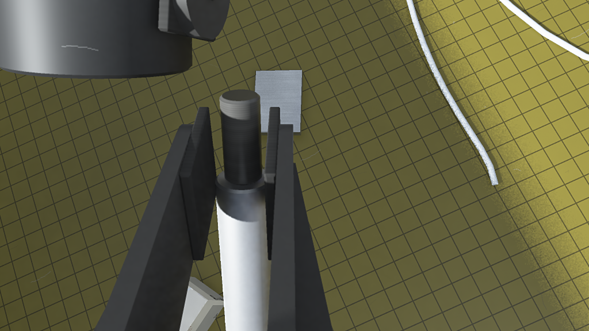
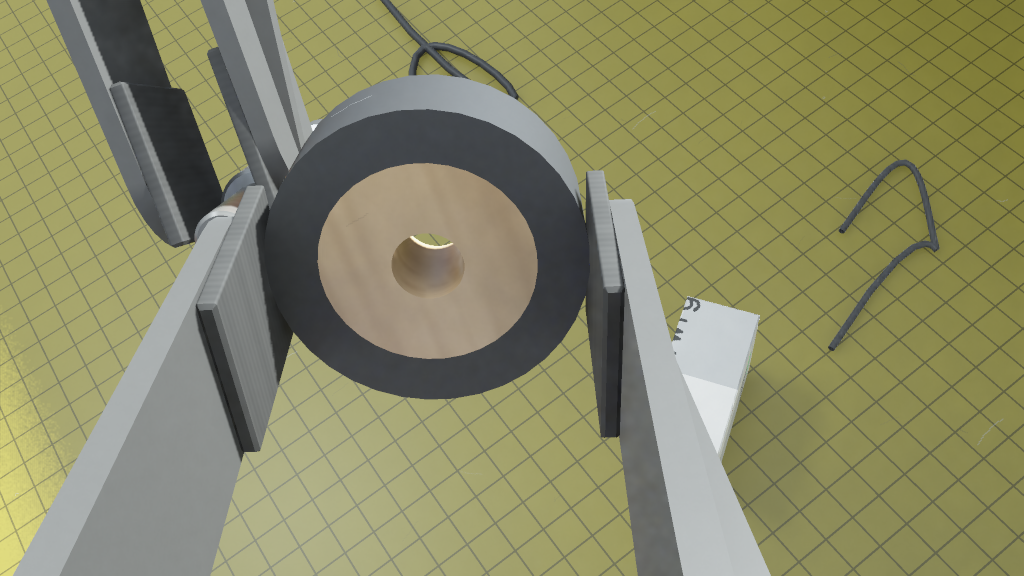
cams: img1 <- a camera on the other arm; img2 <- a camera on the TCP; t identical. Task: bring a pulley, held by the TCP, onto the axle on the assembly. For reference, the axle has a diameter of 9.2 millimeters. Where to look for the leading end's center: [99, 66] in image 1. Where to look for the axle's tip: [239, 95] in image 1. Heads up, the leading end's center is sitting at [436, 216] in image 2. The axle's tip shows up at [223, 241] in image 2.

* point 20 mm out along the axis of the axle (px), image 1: [235, 3]
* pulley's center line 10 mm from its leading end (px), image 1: [97, 21]
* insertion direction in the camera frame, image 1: [0.00, 0.89, 0.45]
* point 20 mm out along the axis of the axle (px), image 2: [177, 283]
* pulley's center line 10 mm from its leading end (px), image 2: [431, 247]
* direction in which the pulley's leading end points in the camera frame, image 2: [-0.01, -0.48, 0.88]
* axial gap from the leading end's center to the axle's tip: 4.9 mm
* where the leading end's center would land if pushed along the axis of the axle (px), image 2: [439, 208]
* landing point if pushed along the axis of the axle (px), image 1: [103, 86]
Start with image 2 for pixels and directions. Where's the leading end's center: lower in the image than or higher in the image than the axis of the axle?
higher
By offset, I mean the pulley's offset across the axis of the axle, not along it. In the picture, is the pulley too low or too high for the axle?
It's too high in the picture.
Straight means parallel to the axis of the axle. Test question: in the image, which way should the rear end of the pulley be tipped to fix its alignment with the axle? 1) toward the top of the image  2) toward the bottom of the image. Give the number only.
1
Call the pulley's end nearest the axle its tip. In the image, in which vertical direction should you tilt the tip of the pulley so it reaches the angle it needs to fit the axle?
Down
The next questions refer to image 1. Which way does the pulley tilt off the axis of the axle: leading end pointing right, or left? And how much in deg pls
5° left
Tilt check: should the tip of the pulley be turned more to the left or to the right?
right
